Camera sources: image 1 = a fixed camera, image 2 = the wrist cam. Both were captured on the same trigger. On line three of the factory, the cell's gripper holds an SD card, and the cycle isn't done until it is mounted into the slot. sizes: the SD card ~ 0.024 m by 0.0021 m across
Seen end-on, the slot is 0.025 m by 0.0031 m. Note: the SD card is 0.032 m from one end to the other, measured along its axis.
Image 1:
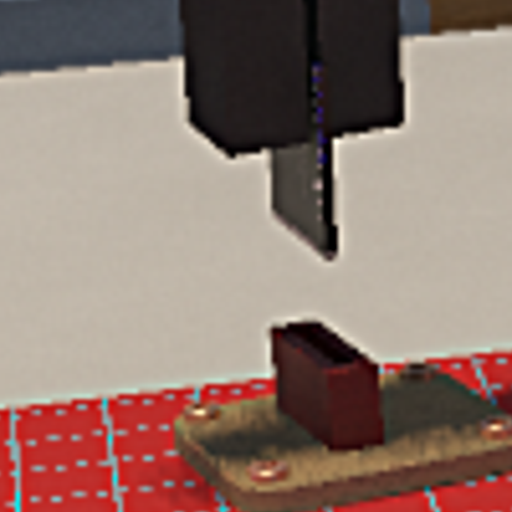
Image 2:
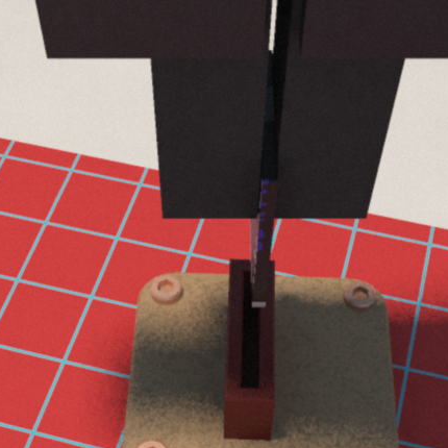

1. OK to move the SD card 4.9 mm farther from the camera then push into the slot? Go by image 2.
No. That move goes the wrong way. Tilt the SD card's top 5° farther from the camera, pivoting on its leading end. Twist it 2° clockwise, as seen from its top. Move the SD card 4.9 mm closer to the camera. Then guide it straight in.
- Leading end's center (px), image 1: (305, 238)
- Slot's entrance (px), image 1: (322, 343)
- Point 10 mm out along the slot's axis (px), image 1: (316, 283)
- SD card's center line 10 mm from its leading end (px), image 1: (301, 179)
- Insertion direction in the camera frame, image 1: [0.12, 0.93, 0.35]
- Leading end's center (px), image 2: (256, 244)
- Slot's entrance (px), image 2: (251, 325)
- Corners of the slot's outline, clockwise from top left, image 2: (243, 269), (260, 269), (259, 386), (240, 386)
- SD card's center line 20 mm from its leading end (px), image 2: (263, 167)
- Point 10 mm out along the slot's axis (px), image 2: (253, 291)
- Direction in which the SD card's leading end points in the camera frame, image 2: [-0.01, 0.52, 0.85]
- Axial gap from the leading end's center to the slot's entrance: 16.3 mm
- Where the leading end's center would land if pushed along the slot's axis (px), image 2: (252, 302)
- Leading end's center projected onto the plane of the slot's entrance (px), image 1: (313, 336)

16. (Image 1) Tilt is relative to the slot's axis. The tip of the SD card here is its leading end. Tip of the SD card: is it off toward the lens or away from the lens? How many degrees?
Away from the lens, 5°

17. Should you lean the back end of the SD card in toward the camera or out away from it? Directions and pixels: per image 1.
away
